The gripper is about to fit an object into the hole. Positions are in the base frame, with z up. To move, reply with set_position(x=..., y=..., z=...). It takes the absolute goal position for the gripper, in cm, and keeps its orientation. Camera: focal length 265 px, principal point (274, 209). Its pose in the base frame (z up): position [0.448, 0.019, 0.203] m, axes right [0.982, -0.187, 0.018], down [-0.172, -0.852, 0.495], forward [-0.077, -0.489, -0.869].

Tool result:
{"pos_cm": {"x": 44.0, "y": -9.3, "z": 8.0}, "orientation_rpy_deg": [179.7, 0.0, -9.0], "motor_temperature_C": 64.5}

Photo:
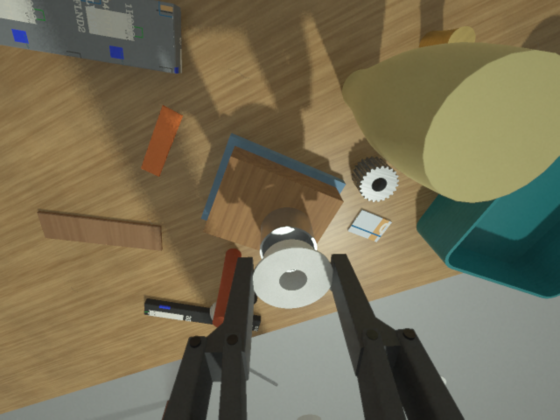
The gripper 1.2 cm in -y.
set_position(x=44.0, y=-10.5, z=8.0)
